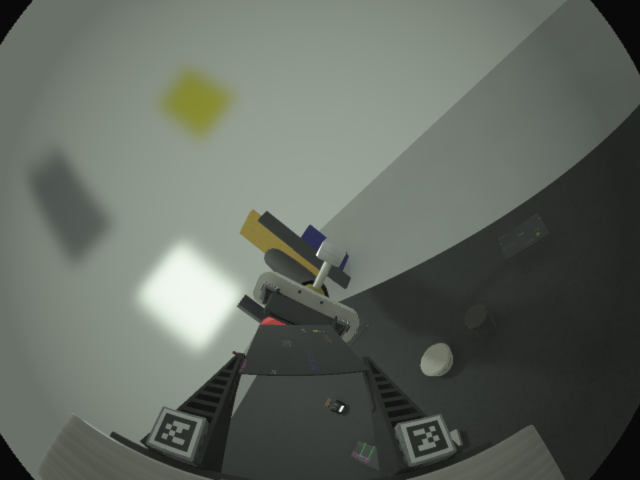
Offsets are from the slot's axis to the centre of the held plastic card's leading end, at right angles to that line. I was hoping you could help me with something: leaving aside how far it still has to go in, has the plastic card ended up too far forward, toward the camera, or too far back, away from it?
forward
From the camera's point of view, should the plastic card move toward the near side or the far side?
Toward the far side.
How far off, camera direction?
38.3 mm too close to the camera.
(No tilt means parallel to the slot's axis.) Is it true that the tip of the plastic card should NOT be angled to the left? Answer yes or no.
yes
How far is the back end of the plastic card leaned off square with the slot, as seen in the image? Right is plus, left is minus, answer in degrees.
5°
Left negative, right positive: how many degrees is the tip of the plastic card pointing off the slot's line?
-5°
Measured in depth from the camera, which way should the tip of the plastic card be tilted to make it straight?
Toward the camera
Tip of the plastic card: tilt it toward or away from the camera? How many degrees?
Toward, 20°
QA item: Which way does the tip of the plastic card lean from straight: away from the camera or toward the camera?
The tip leans 20° away from the camera.
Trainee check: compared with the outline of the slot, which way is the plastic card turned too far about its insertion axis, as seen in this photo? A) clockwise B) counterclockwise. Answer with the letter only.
B
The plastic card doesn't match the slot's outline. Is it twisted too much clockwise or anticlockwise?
anticlockwise
